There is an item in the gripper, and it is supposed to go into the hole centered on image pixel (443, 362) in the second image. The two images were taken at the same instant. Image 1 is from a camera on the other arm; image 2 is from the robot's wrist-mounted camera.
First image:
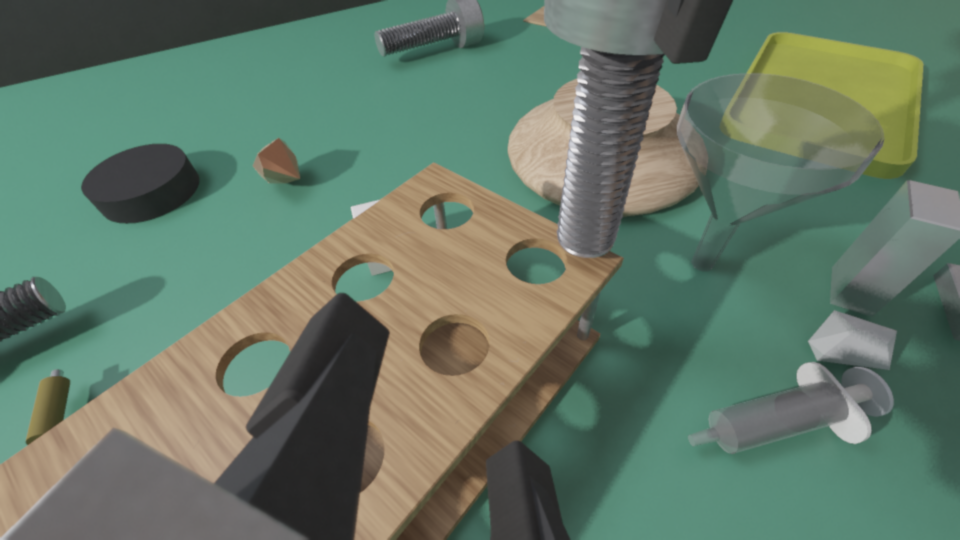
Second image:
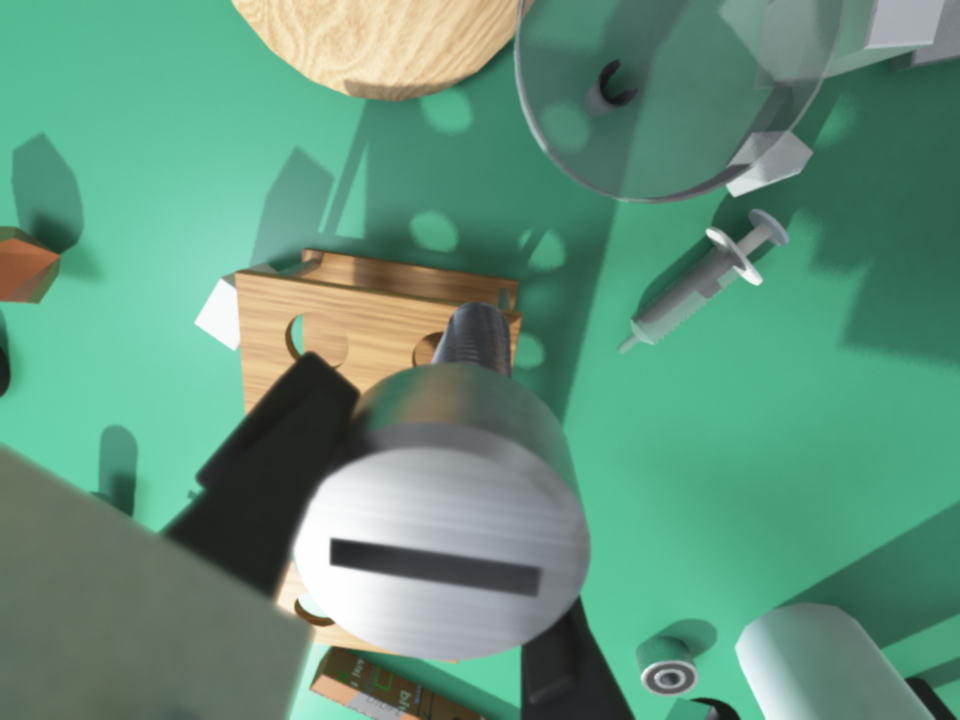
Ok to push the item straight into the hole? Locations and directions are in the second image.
No. Move the item 8.1 mm left and 15.5 mm to the far side. Then push it straight in.
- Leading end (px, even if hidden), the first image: (585, 238)
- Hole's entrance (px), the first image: (536, 260)
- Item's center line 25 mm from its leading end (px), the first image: (596, 180)
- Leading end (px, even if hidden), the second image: (478, 331)
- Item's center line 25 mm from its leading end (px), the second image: (472, 362)
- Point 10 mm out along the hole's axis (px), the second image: (439, 374)
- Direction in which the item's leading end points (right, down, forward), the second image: [0.05, -0.38, 0.92]
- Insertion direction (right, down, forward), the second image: [0.05, -0.38, 0.92]
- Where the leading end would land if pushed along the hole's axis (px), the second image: (479, 326)
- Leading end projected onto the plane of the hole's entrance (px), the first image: (583, 249)
